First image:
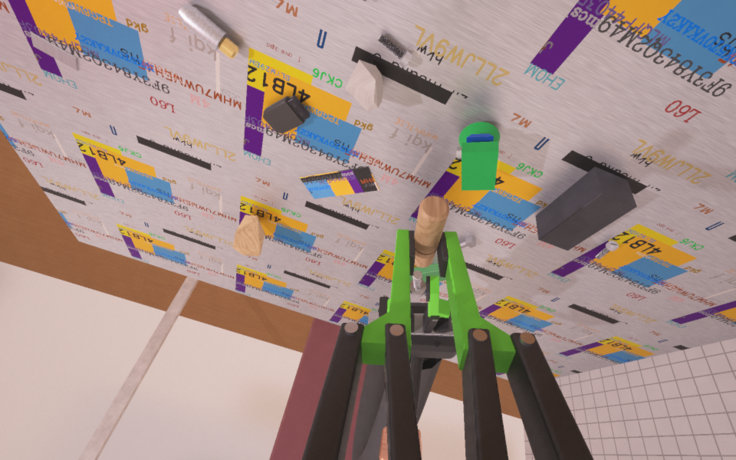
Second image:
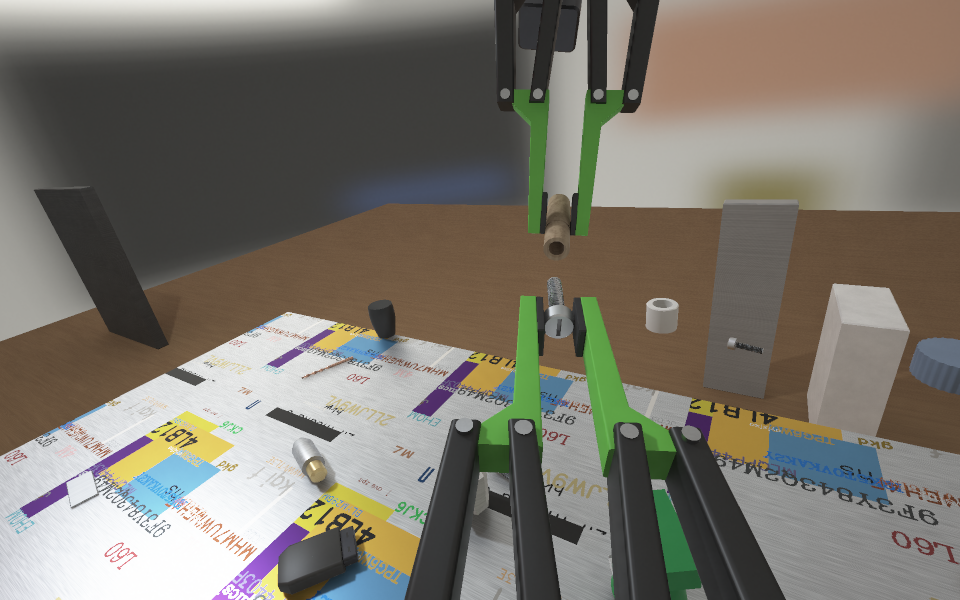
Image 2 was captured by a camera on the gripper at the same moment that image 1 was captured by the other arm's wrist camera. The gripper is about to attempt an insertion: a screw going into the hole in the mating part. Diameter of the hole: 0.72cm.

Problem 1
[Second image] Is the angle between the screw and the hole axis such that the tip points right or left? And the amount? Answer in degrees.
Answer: left, 5.2°

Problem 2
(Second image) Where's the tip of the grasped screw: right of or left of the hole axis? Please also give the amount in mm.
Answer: left, 0.2 mm
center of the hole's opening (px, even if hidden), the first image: (422, 257)
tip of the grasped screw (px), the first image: (417, 274)
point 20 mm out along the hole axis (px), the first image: (419, 270)
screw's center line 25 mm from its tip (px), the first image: (417, 287)
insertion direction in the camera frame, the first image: [-0.03, -0.45, -0.89]
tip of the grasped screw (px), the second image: (554, 282)
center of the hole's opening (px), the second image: (556, 249)
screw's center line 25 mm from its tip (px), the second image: (558, 320)
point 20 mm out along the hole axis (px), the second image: (555, 272)
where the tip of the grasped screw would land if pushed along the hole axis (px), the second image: (556, 249)
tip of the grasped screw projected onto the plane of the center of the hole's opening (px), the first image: (421, 257)

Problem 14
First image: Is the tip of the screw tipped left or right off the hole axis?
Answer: left
